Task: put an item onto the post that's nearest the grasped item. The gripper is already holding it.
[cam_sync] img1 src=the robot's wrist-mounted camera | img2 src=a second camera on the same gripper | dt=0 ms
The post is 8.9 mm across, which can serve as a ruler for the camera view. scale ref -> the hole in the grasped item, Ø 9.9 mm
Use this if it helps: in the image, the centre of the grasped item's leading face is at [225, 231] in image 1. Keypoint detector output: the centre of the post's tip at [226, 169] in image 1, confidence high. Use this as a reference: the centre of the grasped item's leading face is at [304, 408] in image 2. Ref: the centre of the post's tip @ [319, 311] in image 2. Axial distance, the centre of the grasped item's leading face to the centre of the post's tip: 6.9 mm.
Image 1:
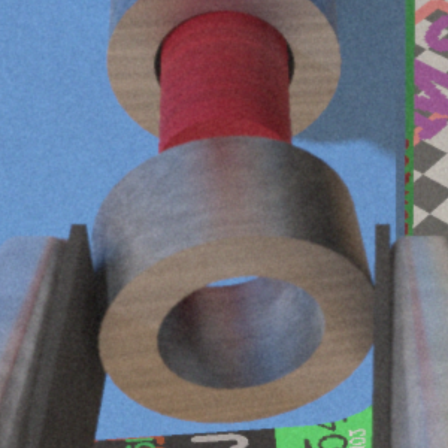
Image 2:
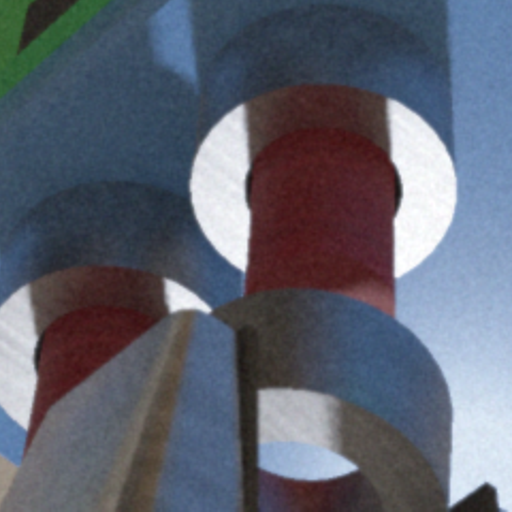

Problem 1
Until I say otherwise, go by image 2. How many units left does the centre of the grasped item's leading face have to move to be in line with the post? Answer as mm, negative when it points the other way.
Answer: -0.6
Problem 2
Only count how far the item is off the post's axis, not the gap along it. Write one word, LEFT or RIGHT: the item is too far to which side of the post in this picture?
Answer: LEFT
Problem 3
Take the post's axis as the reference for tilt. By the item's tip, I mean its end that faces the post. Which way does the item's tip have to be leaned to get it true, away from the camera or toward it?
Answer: Toward
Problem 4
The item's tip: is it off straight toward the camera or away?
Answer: Away, by 4.9°.
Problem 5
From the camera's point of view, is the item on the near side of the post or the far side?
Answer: The far side.
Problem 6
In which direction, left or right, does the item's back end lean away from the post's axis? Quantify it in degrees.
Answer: 3.5° left
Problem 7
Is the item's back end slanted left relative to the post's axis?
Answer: yes
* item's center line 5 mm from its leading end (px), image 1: [234, 289]
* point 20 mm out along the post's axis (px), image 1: [228, 404]
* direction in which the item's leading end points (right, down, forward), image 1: [-0.19, -0.69, 0.70]
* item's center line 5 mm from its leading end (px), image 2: [296, 470]
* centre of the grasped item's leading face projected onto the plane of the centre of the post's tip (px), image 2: [308, 321]
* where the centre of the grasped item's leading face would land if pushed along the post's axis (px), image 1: [224, 158]
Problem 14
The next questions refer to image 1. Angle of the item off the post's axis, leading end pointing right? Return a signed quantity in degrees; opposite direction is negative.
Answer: -5.9
